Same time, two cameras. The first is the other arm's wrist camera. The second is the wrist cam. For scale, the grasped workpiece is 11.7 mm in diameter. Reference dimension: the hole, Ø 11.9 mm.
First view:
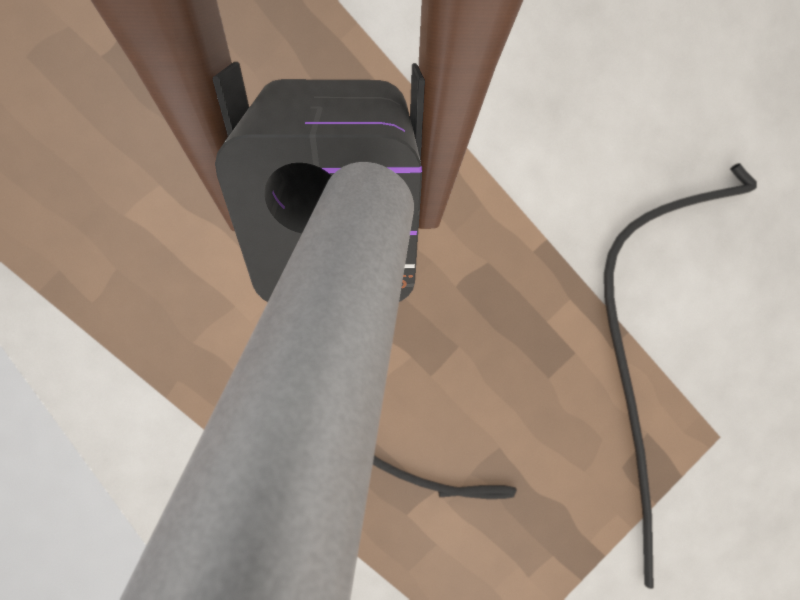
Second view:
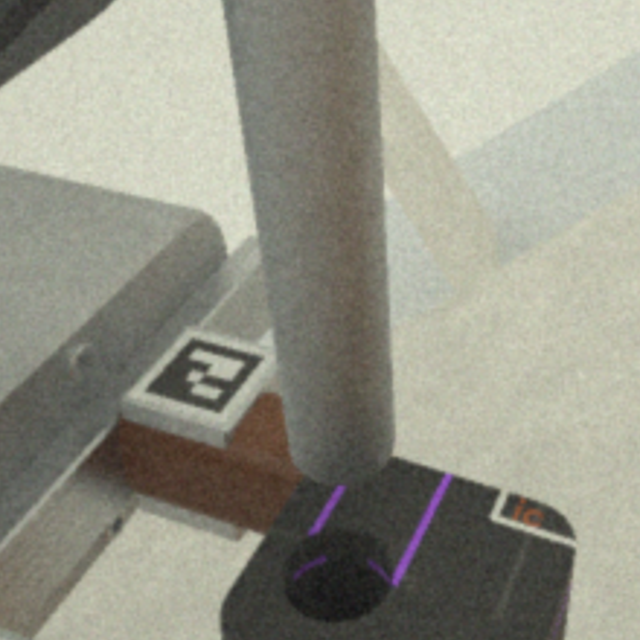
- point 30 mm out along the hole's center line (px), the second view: (331, 355)
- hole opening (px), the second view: (337, 572)
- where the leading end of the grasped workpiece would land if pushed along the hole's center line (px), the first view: (368, 175)
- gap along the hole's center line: 8.8 mm
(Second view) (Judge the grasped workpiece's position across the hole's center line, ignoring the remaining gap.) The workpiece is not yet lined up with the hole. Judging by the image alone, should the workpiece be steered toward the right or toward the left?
Toward the left
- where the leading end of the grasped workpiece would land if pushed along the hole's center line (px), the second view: (344, 494)
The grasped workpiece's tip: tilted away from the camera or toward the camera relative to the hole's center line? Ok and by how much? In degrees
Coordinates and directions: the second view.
away, 10 degrees
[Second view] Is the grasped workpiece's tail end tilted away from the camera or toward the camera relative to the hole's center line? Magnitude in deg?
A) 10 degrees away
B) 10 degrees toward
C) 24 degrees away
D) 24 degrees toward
B
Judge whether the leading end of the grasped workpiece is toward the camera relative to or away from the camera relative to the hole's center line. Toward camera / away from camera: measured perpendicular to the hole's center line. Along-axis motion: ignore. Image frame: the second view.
away
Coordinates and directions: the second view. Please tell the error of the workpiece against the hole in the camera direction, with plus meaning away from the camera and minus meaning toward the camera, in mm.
+10.5 mm
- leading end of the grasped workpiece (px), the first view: (369, 205)
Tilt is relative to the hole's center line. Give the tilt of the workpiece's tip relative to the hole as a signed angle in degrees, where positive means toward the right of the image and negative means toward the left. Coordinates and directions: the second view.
+2°
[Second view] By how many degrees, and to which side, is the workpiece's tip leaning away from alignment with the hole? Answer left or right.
2 degrees, right
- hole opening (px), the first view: (305, 200)
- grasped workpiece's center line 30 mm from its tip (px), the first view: (300, 420)
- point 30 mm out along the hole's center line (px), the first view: (267, 357)
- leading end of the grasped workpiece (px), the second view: (342, 438)
